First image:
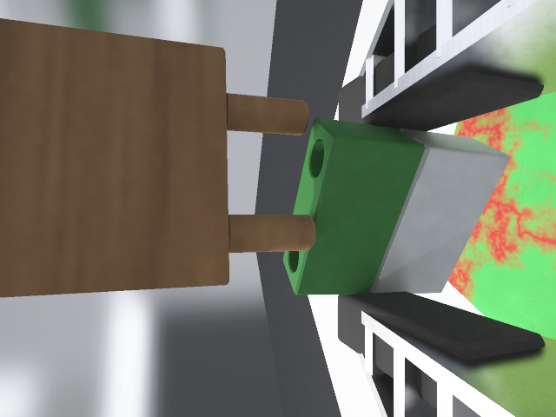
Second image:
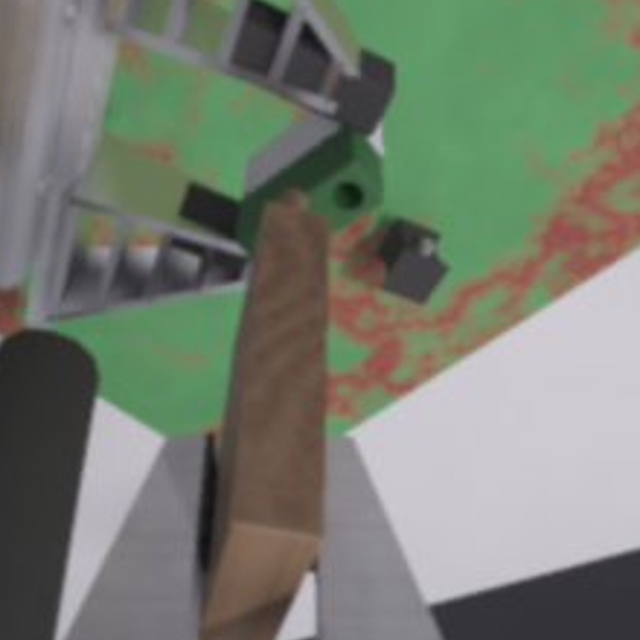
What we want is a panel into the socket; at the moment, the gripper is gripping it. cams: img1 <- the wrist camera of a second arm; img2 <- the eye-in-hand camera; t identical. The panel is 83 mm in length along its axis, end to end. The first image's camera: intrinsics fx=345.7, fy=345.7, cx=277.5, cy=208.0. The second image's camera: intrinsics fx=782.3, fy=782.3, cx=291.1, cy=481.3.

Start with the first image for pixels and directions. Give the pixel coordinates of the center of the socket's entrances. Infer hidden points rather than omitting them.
(303, 210)
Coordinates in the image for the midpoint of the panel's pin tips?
(307, 173)
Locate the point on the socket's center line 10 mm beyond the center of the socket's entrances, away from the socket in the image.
(245, 207)
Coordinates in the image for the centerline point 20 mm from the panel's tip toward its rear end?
(178, 169)
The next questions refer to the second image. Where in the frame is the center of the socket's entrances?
(307, 223)
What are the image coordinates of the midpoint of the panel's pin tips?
(281, 243)
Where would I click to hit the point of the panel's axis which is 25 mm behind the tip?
(274, 323)
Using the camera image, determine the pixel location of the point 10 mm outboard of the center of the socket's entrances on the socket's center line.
(305, 255)
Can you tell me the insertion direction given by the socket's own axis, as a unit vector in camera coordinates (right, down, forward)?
[0.04, -0.80, 0.60]
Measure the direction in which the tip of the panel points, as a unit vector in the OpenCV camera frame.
[0.04, -0.77, 0.64]
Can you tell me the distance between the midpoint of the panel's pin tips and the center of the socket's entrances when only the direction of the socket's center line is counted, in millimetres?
0.7
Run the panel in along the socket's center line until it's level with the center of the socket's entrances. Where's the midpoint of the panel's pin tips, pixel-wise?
(281, 240)
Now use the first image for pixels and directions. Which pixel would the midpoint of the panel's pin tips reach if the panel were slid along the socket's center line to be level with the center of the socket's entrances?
(311, 174)
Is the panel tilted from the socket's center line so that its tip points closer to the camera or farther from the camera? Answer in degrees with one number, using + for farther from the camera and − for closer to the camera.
1
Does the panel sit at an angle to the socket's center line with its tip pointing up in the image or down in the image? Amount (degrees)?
3° up
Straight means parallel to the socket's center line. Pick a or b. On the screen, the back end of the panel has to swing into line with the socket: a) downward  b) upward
b
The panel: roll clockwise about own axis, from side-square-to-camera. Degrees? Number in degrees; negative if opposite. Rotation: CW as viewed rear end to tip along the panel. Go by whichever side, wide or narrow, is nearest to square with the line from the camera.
-15
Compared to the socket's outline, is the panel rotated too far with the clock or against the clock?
against
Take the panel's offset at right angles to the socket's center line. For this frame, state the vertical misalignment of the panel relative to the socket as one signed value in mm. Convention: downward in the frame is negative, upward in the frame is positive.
+6.1 mm
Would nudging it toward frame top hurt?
Yes
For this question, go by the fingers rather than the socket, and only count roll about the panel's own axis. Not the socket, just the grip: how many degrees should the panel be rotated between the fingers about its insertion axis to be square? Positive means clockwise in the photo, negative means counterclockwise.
-12°
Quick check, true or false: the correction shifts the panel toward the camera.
False
